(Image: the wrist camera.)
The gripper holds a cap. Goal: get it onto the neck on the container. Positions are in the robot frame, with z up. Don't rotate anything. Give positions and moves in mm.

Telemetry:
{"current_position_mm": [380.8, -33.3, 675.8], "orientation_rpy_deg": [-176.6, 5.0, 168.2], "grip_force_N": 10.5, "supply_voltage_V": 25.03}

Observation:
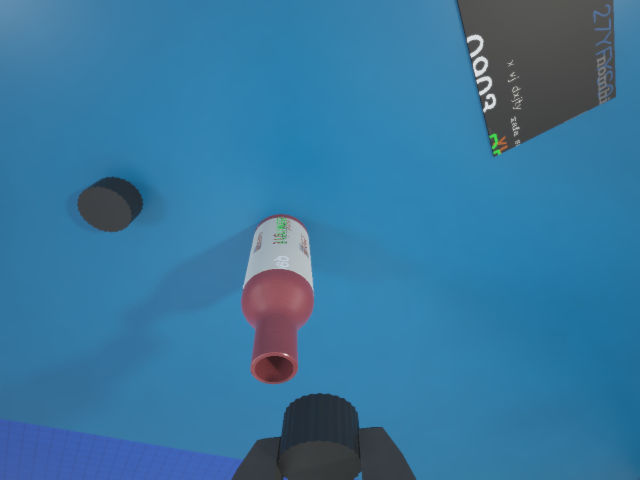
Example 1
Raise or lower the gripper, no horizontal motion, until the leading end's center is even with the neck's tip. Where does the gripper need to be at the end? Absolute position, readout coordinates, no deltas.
[380.8, -33.3, 664.4]

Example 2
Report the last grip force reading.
10.5 N

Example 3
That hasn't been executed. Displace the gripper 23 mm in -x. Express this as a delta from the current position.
[-23.0, 0.0, 0.0]
